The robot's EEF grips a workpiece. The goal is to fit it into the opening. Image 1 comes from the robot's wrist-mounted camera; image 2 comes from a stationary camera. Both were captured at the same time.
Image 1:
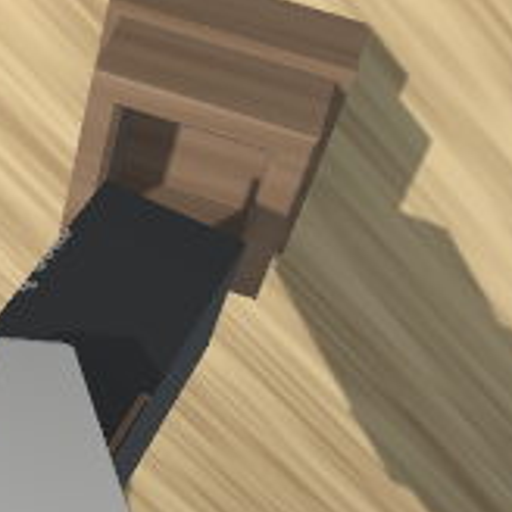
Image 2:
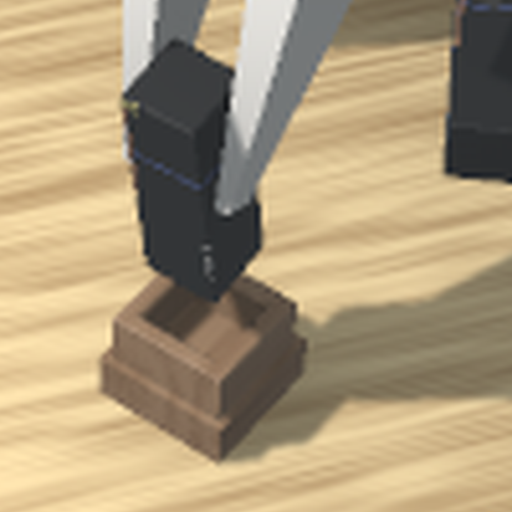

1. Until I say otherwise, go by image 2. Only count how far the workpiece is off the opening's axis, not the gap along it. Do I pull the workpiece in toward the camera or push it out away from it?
Pull it in toward the camera, 2 mm.
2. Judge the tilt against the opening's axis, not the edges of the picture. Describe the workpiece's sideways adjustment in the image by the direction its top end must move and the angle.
Right, 5.7°
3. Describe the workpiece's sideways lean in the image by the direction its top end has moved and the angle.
Left, 5.7°
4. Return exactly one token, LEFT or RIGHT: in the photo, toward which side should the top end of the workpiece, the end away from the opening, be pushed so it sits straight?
RIGHT
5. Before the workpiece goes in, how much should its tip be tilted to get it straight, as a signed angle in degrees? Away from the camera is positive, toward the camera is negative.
-7.5°
